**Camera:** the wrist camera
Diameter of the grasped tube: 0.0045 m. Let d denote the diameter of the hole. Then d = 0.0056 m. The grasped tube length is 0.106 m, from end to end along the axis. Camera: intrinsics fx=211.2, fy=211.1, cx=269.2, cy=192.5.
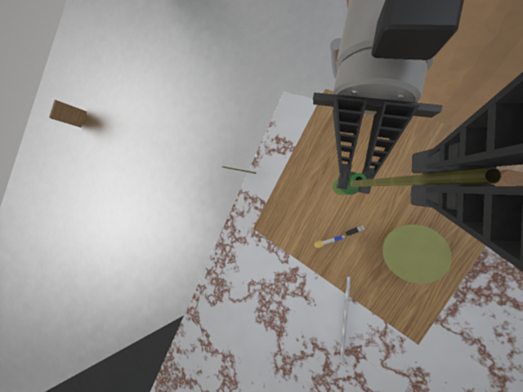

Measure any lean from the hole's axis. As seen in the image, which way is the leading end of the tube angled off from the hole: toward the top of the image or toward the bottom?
top

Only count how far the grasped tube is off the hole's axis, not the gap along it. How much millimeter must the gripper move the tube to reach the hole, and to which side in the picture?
5.1 mm to the right

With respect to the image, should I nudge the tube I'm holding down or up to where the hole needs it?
up

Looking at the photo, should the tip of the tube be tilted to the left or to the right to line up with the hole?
To the right.

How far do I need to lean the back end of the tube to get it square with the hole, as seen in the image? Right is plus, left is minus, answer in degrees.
-11°
